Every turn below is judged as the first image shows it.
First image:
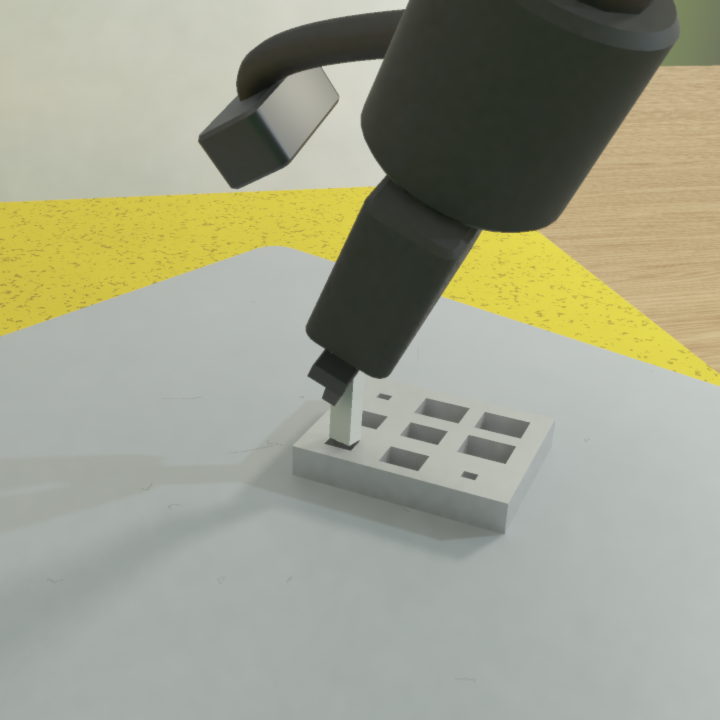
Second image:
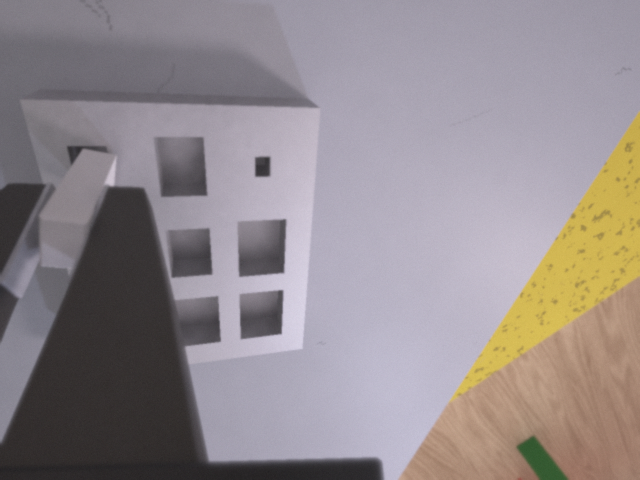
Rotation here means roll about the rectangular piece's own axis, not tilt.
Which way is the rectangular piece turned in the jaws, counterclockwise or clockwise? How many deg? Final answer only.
14 deg clockwise

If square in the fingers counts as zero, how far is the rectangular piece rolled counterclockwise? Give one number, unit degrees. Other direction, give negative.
-14
